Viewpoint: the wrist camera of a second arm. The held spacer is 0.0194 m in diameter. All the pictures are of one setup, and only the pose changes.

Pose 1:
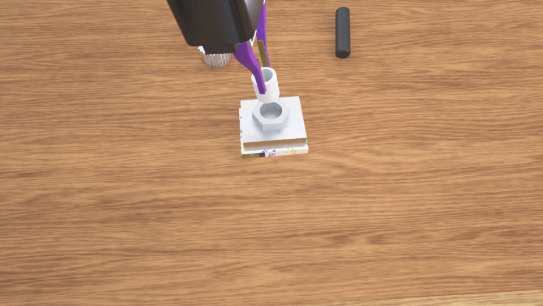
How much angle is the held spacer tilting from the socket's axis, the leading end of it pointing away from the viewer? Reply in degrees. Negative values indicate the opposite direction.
1
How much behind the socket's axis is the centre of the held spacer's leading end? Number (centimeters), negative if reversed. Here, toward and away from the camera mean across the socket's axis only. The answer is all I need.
-0.6
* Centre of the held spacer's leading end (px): (268, 94)
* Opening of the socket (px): (270, 110)

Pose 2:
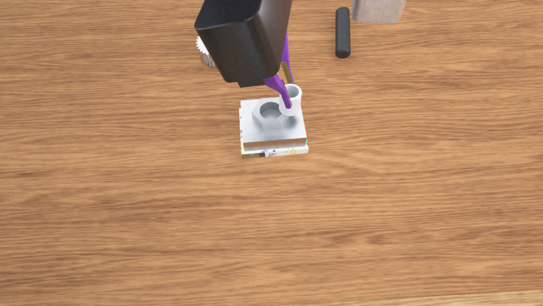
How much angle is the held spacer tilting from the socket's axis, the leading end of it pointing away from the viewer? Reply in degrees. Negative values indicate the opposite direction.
0
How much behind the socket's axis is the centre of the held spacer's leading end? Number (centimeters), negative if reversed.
0.3
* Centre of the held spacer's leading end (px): (289, 107)
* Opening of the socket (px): (270, 110)

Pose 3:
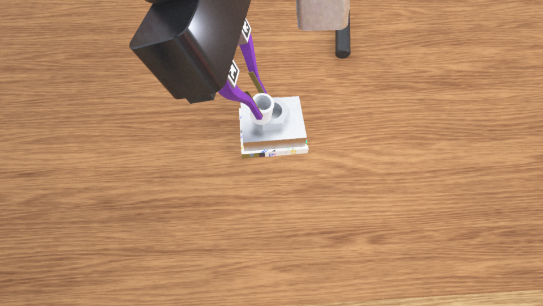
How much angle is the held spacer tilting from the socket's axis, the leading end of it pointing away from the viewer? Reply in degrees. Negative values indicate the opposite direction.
9
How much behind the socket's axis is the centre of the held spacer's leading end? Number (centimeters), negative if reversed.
-0.7
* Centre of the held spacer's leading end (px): (260, 115)
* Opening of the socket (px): (270, 110)
